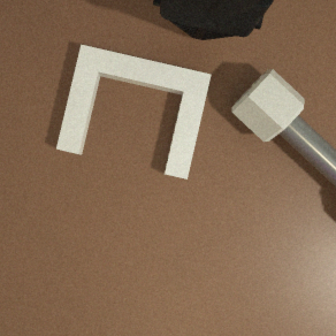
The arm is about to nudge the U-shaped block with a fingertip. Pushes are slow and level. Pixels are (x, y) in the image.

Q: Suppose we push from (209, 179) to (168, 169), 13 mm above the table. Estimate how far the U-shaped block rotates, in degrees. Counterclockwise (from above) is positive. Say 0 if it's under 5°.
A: -10
